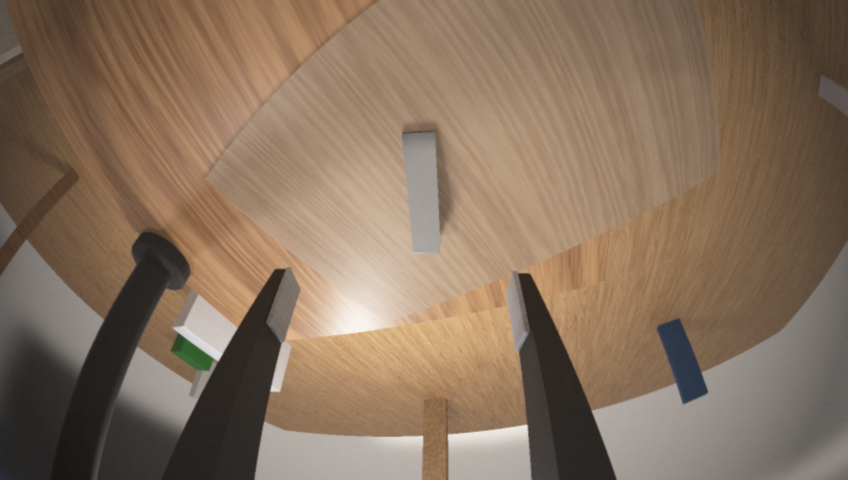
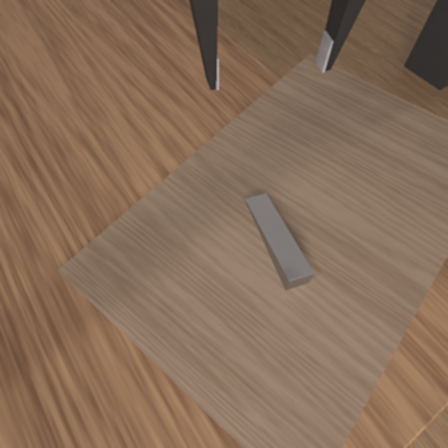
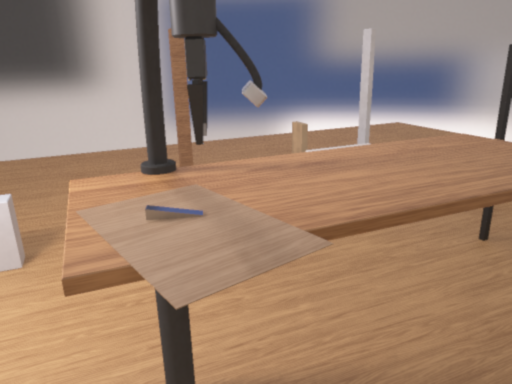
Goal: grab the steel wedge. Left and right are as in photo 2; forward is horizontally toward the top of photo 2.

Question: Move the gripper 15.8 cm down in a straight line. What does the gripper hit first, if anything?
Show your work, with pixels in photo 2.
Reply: Path of the gripper's tip: [268, 75] to [250, 204]
Height above the table: 13.6 cm to -2.2 cm
After 13.7 cm, a finger hits the table at [284, 181].
Answer: The table
